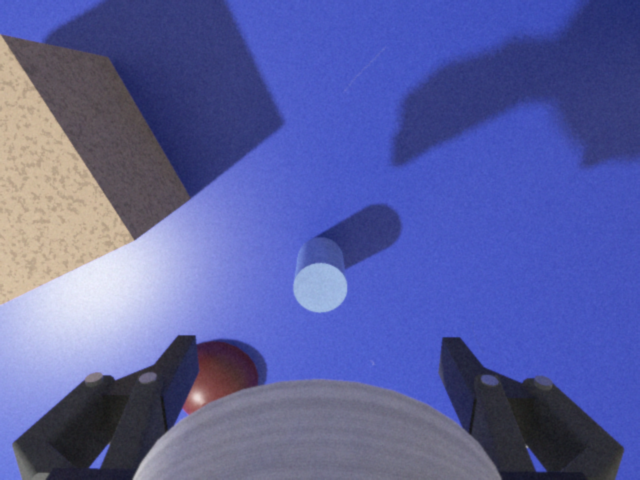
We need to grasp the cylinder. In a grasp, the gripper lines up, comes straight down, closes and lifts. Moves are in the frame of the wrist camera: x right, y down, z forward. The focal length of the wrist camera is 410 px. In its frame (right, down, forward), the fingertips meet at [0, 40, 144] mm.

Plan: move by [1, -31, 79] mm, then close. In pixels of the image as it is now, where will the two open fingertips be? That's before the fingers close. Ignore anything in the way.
[242, 256] and [398, 258]

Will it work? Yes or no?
Yes

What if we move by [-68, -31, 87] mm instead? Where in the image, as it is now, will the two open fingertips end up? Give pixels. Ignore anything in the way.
[123, 255] and [274, 256]

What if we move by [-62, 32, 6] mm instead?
[34, 435] and [266, 437]

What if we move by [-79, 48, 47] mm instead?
[58, 428] and [241, 430]

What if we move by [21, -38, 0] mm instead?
[257, 246] and [499, 248]
